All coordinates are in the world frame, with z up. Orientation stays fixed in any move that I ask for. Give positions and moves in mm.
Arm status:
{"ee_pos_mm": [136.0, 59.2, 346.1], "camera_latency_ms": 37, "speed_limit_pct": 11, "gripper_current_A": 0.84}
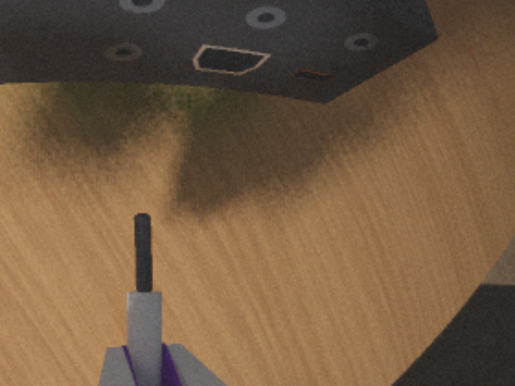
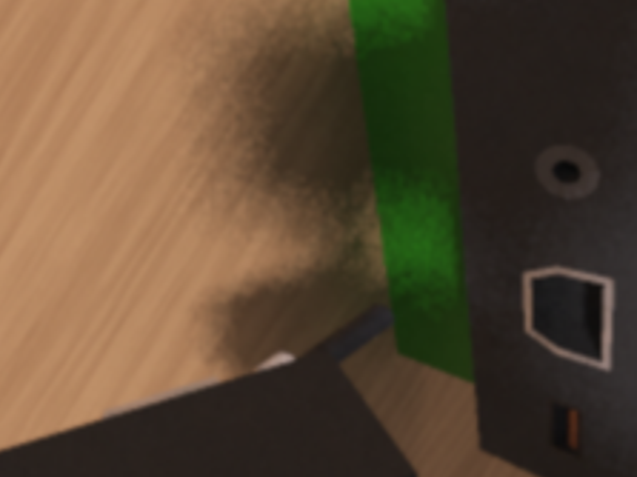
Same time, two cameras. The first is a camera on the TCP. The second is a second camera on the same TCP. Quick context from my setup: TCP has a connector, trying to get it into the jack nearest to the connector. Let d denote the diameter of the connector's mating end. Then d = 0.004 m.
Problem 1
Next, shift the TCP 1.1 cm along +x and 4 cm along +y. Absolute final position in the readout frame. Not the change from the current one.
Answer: [147.0, 99.2, 346.1]

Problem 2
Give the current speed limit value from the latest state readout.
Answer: 11%
